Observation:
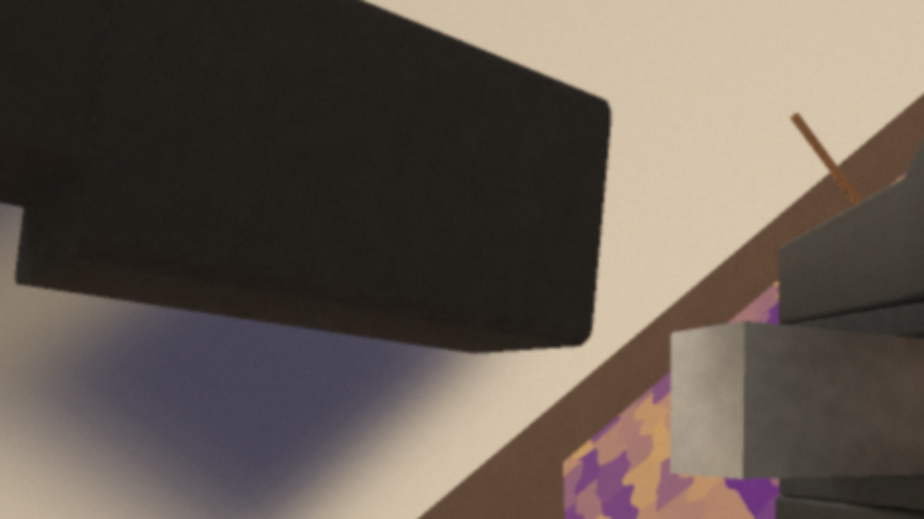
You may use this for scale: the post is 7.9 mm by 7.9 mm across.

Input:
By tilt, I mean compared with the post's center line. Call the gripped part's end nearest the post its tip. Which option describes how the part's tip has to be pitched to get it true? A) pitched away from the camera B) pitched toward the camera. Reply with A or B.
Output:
B

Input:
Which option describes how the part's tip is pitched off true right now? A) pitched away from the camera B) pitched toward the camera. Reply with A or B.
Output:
A

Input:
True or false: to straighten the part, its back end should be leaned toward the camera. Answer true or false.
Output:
false

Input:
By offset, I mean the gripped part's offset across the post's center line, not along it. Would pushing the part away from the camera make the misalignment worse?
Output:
Yes

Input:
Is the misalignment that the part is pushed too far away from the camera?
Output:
Yes

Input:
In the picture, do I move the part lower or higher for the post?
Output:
Move it lower in the picture.

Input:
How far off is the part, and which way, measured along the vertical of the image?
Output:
8 mm toward the top

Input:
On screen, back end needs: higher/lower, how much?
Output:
Lower, 6°

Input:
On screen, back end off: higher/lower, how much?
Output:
Higher, 6°

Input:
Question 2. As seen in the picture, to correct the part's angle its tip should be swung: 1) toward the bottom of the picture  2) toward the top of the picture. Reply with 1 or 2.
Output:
2
